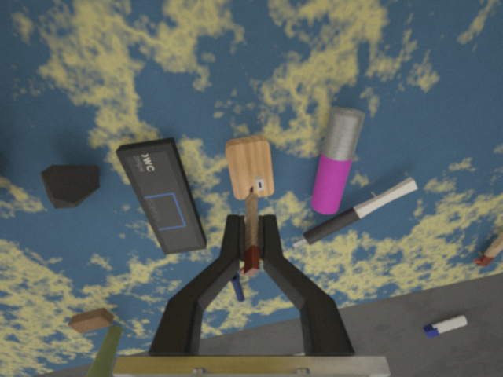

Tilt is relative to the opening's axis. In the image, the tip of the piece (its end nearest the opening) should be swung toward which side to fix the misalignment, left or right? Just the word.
left

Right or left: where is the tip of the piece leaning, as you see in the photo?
right

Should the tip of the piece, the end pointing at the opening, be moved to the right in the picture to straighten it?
No

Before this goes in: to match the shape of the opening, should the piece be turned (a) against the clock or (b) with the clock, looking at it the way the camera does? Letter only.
a

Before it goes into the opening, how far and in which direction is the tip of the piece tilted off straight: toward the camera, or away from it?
14° toward the camera

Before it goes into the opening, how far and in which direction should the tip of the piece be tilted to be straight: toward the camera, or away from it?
14° away from the camera

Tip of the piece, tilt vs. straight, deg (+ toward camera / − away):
14°

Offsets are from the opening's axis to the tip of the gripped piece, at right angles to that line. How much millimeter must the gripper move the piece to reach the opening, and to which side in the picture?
5.5 mm to the right
